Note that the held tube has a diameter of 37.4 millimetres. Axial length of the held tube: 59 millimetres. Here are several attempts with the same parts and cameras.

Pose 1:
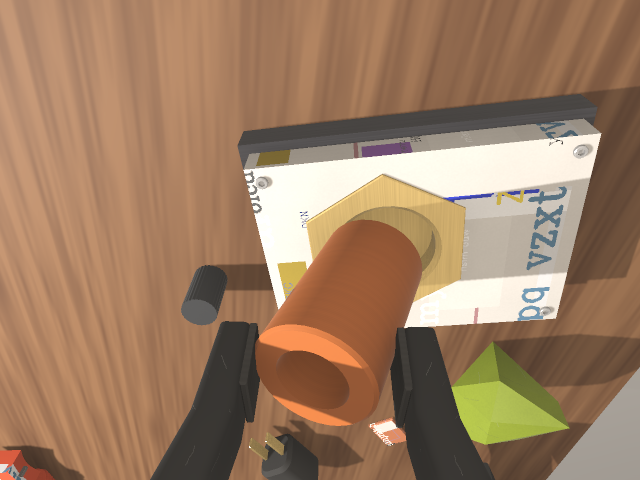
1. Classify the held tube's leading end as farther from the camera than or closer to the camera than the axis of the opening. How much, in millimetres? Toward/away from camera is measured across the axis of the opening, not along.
1.1 mm closer
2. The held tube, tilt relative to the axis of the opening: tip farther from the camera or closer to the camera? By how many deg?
7° farther
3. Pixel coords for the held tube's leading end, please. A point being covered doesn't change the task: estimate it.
(372, 263)
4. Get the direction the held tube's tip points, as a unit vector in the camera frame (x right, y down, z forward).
[0.37, -0.50, 0.78]

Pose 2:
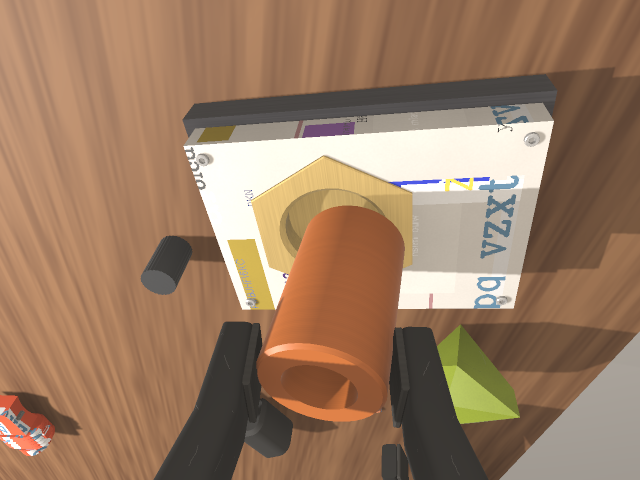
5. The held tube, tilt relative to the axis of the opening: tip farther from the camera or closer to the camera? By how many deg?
1° closer
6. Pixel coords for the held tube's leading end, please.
(353, 246)
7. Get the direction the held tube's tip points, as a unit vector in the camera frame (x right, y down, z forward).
[0.22, -0.65, 0.73]

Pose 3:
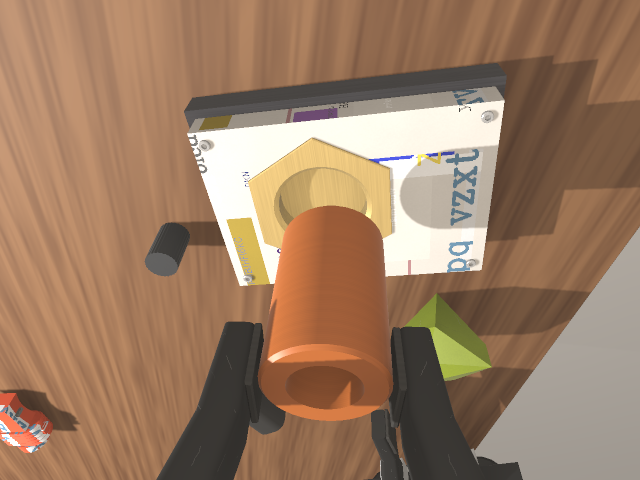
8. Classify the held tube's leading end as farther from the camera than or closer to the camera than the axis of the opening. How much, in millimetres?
5.2 mm closer
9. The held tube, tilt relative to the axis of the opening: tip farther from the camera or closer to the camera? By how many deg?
1° closer
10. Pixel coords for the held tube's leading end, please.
(332, 246)
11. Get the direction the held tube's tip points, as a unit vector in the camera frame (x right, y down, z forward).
[0.06, -0.65, 0.76]

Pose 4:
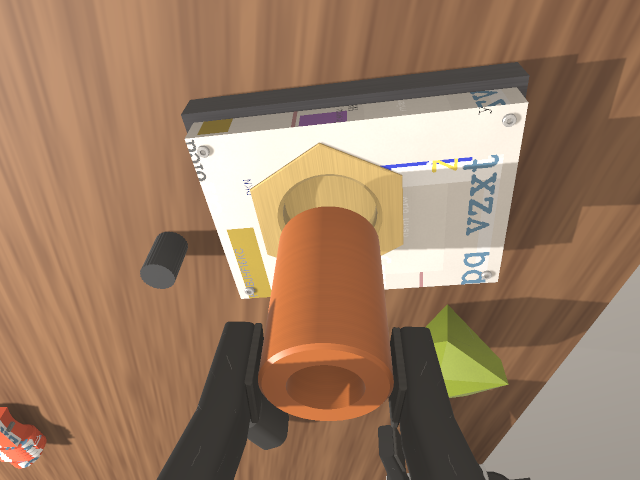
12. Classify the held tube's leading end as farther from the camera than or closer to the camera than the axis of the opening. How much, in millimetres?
0.0 mm
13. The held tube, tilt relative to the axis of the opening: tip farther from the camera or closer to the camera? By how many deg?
0°
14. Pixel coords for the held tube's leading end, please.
(329, 246)
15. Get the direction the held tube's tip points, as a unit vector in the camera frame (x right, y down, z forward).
[0.03, -0.64, 0.76]
